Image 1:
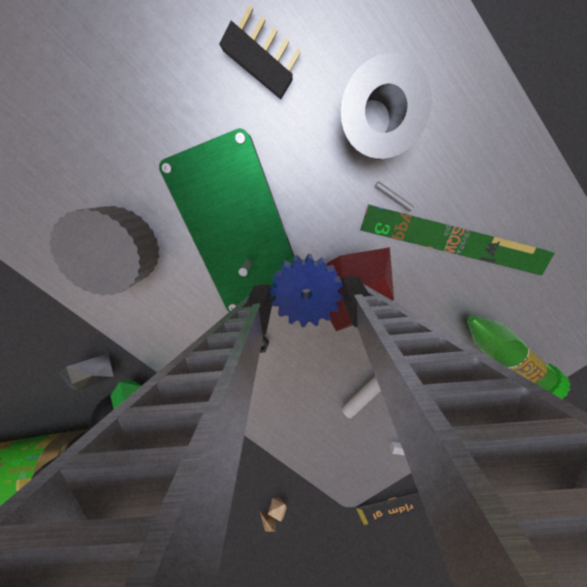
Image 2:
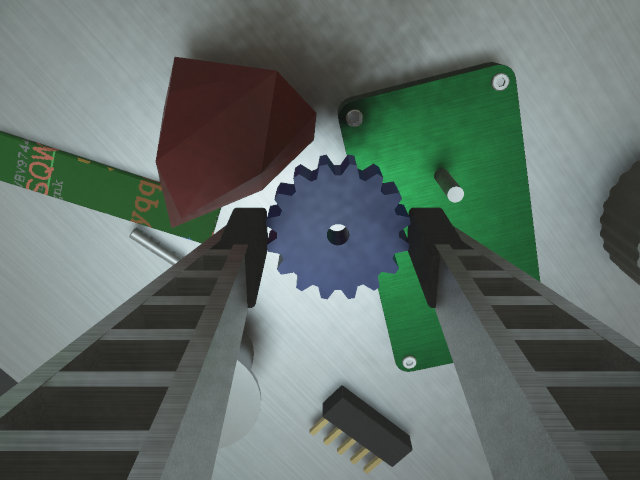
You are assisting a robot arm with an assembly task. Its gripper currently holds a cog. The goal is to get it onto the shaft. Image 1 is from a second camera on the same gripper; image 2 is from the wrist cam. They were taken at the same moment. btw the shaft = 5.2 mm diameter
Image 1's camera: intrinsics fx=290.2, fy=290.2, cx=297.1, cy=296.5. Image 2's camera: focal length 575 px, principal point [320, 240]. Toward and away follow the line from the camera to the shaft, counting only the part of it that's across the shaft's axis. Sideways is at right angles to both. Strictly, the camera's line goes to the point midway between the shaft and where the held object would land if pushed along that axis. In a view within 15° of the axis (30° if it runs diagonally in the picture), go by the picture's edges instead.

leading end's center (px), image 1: [306, 287]
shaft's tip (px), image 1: [243, 272]
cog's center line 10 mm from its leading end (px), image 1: [306, 294]
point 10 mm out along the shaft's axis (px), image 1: [240, 276]
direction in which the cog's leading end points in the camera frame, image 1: [0.00, -0.36, 0.93]
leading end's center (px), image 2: [336, 221]
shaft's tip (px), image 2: [455, 194]
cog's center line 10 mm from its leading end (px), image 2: [338, 234]
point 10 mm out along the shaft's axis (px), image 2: [463, 204]
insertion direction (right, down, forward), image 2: [0.00, -0.36, 0.93]
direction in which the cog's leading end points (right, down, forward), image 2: [0.00, -0.36, 0.93]
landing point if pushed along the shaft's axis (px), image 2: [334, 186]
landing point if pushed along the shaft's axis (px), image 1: [304, 270]
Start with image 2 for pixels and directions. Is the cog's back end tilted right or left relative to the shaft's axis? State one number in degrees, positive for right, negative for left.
0
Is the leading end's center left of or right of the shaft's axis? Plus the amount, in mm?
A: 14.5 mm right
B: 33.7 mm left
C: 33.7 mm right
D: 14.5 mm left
B
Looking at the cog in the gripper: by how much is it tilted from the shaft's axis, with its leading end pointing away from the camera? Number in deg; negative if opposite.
0
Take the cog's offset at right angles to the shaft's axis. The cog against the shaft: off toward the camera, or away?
toward the camera
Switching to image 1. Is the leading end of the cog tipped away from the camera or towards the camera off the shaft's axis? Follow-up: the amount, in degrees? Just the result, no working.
0°
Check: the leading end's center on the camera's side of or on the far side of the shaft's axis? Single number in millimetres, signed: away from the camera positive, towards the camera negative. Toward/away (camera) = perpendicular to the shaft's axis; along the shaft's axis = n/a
-11.8
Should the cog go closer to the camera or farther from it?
Farther
